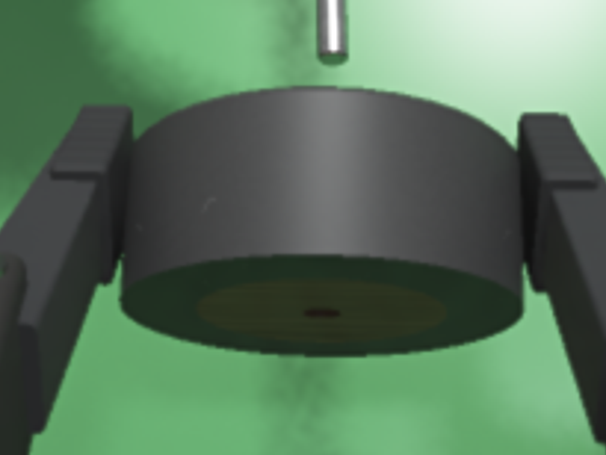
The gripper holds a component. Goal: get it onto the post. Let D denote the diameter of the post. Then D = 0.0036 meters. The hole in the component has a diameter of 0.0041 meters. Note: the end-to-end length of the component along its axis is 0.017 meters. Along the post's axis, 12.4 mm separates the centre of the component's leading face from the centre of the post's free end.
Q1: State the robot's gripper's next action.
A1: Tilt the component's rear end 2 degrees right, pivoting on its leading end. Shift the component 1 mm right. Then slide it straight on.
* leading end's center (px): x=324, y=163
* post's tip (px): x=333, y=60
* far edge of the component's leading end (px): x=326, y=224
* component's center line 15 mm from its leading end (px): x=322, y=297
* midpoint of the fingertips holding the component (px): x=324, y=163
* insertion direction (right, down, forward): [-0.02, -0.94, 0.35]
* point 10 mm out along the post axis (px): x=335, y=142
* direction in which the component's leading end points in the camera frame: [0.02, -0.94, 0.34]
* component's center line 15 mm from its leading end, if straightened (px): x=327, y=297
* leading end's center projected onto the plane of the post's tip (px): x=322, y=60
